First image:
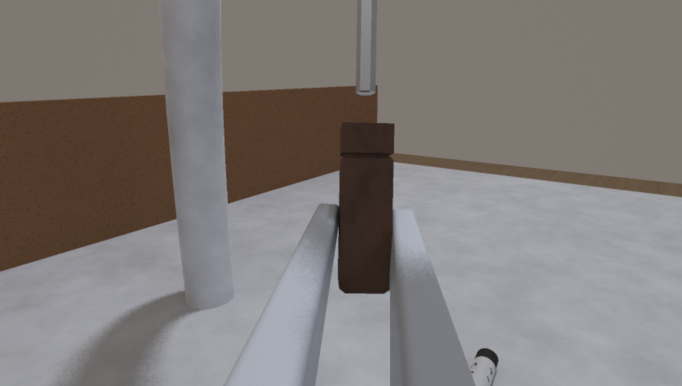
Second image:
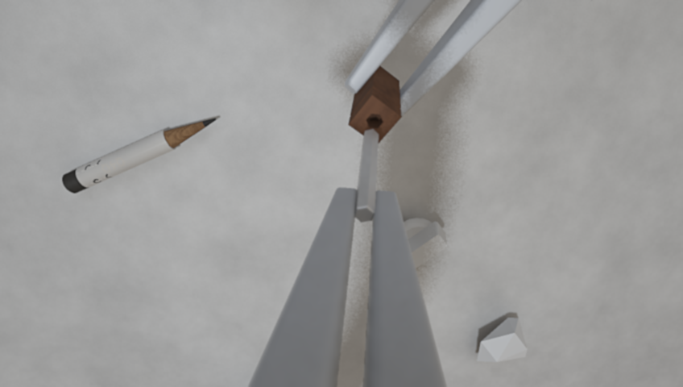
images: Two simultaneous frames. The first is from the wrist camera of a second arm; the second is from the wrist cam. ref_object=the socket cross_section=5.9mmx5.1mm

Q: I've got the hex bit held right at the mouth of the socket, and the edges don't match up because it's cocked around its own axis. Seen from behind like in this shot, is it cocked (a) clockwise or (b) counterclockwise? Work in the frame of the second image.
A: b

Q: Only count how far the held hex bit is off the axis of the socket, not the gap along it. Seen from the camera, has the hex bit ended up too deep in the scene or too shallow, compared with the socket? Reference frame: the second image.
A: Too deep

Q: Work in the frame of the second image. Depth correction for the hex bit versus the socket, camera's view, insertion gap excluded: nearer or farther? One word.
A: nearer

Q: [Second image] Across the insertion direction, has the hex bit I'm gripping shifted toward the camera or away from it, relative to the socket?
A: It has shifted away from the camera.

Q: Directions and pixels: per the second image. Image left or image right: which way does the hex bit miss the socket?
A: Image left

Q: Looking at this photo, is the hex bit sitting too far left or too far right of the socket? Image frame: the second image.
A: It's sitting too far left.
